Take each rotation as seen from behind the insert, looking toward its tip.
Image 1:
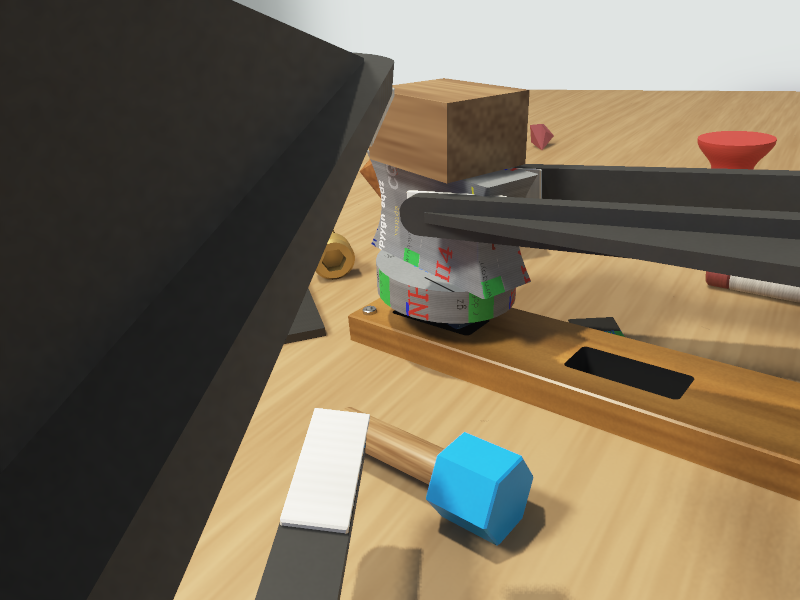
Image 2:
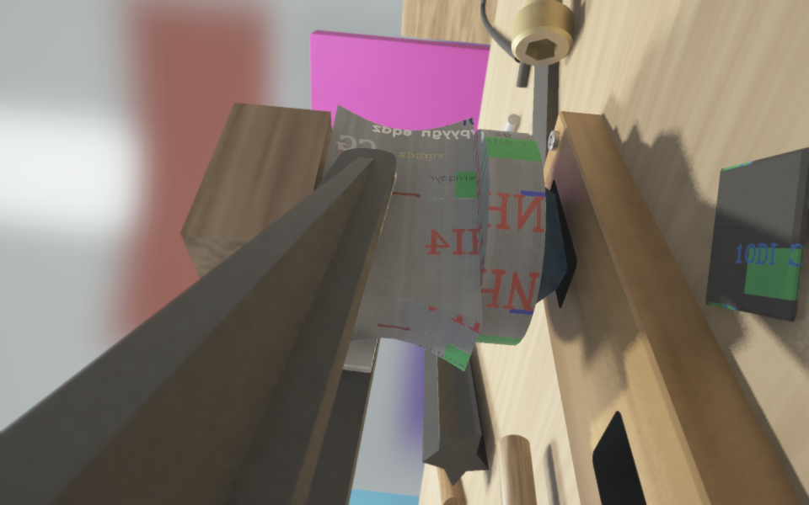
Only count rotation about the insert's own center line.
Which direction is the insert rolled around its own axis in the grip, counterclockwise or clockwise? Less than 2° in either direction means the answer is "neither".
clockwise
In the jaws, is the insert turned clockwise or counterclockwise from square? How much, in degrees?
clockwise, 25°
